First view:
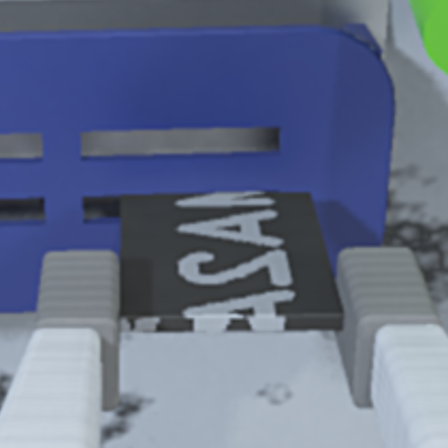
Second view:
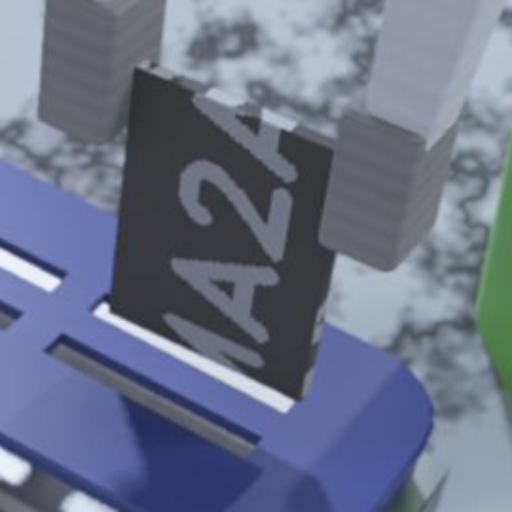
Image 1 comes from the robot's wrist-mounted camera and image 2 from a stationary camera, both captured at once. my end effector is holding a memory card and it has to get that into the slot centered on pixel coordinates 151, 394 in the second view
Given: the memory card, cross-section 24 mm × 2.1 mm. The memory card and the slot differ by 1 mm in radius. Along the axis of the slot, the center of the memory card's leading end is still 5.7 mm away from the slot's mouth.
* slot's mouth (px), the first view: [180, 207]
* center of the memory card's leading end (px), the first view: [215, 199]
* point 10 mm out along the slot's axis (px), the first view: [187, 241]
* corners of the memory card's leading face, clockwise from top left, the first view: [120, 193], [310, 191], [309, 206], [121, 208]
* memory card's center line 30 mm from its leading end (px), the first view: [230, 315]
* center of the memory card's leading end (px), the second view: [206, 353]
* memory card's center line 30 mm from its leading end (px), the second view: [241, 123]
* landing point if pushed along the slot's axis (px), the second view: [198, 392]
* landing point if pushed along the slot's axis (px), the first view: [210, 181]

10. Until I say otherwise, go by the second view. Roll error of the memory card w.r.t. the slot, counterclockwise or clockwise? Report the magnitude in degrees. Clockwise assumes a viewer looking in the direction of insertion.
counterclockwise, 0.2 deg

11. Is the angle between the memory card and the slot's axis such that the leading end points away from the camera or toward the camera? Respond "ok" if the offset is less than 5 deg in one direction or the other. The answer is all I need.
ok

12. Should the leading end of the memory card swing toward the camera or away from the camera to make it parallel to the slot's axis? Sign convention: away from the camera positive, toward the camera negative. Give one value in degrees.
1.1

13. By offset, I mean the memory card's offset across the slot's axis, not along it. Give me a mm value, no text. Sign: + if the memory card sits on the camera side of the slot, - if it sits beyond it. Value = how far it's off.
-1.8

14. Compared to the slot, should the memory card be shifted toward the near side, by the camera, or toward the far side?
Toward the near side, 1.8 mm.

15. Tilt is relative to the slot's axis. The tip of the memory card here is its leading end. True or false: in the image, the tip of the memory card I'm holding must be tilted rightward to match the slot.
False

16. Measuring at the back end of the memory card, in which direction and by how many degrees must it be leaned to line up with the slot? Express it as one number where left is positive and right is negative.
-2.5°

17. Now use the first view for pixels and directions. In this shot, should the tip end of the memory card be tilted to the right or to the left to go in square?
It should be tilted to the left.

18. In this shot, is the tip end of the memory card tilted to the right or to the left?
It's tilted to the right.

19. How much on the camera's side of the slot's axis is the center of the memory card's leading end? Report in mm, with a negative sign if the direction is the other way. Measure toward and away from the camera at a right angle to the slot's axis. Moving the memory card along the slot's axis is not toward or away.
2.7

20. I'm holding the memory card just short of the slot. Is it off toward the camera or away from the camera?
It's off toward the camera.
